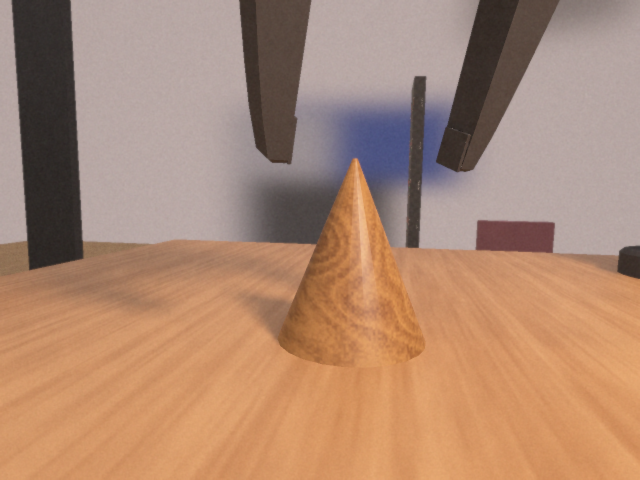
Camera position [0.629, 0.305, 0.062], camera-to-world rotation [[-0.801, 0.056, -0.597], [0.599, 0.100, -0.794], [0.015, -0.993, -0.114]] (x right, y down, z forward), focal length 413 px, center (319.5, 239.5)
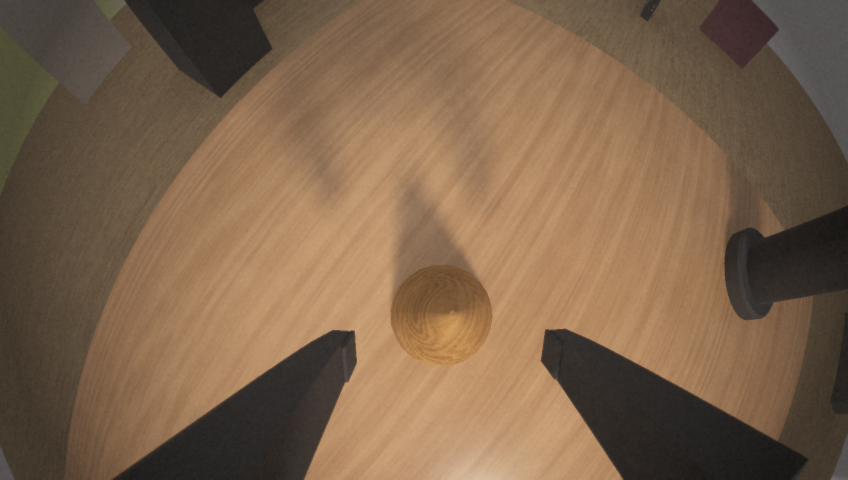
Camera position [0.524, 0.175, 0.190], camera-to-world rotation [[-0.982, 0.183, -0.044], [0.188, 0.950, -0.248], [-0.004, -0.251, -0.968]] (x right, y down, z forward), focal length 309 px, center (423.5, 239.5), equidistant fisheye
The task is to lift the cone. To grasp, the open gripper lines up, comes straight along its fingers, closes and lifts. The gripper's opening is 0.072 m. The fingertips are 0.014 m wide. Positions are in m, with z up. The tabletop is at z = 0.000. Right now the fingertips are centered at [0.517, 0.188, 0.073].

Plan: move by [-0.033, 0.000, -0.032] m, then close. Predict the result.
A finger hits the cone on the way in.

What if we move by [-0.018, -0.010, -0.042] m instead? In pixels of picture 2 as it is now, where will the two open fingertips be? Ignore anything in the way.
[405, 314] and [540, 312]

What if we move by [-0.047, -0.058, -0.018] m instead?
[444, 199] and [582, 204]

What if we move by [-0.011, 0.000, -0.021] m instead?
[389, 339] and [546, 336]

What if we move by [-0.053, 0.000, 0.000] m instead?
[492, 321] and [642, 310]

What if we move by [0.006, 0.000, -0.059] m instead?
[369, 339] and [496, 339]

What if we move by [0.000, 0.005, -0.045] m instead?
[376, 349] and [513, 348]

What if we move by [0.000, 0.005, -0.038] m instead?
[374, 349] and [516, 348]
